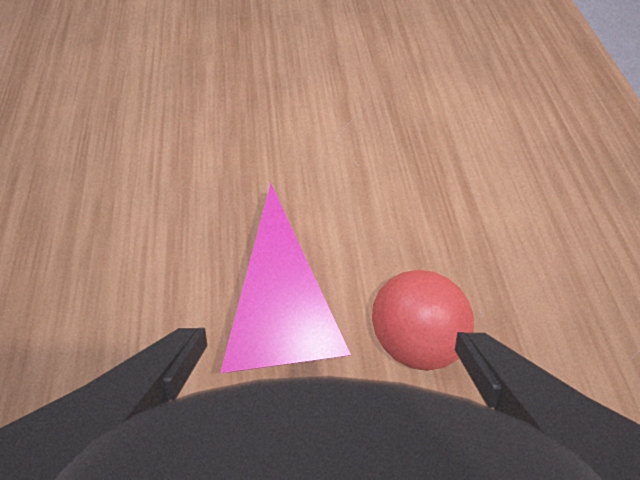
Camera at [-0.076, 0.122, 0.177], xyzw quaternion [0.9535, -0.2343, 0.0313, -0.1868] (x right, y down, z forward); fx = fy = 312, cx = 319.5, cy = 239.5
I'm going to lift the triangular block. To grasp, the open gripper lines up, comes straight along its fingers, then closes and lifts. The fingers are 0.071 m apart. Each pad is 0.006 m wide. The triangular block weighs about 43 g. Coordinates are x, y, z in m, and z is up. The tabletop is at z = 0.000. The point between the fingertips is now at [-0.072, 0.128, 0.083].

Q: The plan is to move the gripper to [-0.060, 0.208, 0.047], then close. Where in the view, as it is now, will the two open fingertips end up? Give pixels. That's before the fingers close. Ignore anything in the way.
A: [203, 180] and [348, 180]

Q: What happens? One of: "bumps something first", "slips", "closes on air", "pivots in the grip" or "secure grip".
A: closes on air
